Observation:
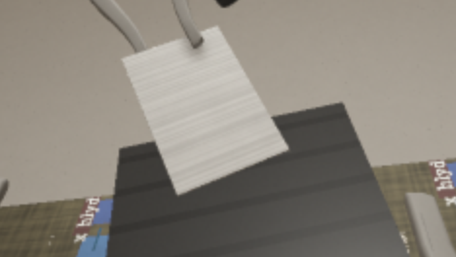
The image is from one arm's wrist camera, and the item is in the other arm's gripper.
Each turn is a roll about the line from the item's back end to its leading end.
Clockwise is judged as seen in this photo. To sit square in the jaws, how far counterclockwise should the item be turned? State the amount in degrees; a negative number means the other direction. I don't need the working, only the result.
+13
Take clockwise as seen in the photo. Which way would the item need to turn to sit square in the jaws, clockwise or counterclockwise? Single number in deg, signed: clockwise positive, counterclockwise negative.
-13
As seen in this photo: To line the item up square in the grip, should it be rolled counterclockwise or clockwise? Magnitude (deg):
13 deg counterclockwise
